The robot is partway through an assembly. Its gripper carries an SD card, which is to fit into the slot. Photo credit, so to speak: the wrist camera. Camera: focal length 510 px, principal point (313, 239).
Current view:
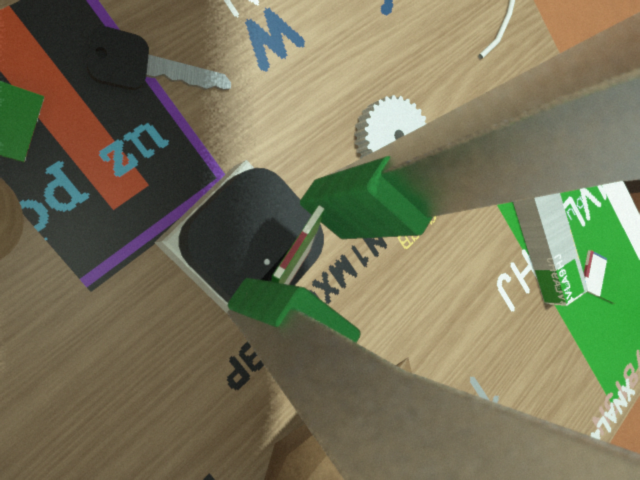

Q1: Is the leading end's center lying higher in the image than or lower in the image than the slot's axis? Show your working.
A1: Leading end at (289, 278), slot at (274, 270)
Gap along the axis ≈ 19.9 mm
Pushed straight in, it lands at (266, 276)
Its miss has a component of 6.6 px down in the image
Scale that way ≈ 2.83 px/mm
Offset = 6.6 / 2.83 = 2.3 mm
=> Lower
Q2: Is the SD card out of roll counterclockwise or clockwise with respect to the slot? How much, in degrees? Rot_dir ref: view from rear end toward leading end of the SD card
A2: 8 degrees counterclockwise
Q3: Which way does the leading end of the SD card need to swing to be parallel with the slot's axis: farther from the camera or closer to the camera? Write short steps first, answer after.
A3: Leading end at (289, 278)
30 mm back along its center line: (299, 243)
If it were straight, that would be at (335, 281)
The difference has a component of 32.8 px closer to the camera
At about 3.35 px/mm, that's 32.8 / 3.35 = 9.8 mm
Its rear end leans asin(9.8 / 30) = 19° that way, so its leading end points farther from the camera
=> Closer
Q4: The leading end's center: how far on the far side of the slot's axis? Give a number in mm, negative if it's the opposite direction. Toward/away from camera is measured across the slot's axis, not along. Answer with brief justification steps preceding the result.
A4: Leading end at (289, 278), slot at (274, 270)
Gap along the axis ≈ 19.9 mm
Pushed straight in, it lands at (266, 276)
Its miss has a component of 8.0 px closer to the camera
Scale that way ≈ 2.62 px/mm
Offset = 8.0 / 2.62 = 3.1 mm
=> -3.1
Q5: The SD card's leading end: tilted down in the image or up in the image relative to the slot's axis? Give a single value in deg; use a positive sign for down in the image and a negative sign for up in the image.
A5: 19
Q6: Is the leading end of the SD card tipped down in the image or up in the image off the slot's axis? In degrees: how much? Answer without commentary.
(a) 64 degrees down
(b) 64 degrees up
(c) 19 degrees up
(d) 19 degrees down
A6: d
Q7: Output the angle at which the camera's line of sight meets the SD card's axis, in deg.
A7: 19
